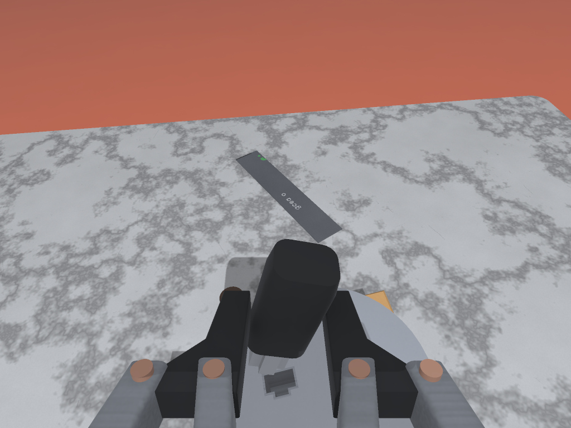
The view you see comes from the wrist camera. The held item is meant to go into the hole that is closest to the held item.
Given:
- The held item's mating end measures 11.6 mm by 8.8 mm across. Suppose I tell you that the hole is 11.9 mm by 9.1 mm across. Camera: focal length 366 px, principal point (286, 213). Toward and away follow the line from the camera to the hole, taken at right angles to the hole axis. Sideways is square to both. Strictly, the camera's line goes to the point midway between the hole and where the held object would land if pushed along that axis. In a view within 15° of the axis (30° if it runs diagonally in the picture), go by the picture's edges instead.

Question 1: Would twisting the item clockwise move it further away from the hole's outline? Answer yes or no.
Yes
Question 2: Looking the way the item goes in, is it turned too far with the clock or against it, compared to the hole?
With it
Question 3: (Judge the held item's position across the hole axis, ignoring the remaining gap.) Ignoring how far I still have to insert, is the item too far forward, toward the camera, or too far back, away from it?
It's too far forward.
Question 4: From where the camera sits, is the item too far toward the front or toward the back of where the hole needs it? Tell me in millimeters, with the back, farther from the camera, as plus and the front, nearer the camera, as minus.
-3.5 mm
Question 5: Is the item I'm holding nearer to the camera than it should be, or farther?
It's nearer than it should be.
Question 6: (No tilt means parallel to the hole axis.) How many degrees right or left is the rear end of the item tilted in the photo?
21.4° right.
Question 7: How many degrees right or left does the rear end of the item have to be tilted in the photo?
21.4° left.
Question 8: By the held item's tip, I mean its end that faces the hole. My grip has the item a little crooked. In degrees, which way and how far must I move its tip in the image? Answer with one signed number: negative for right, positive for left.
-21.4°
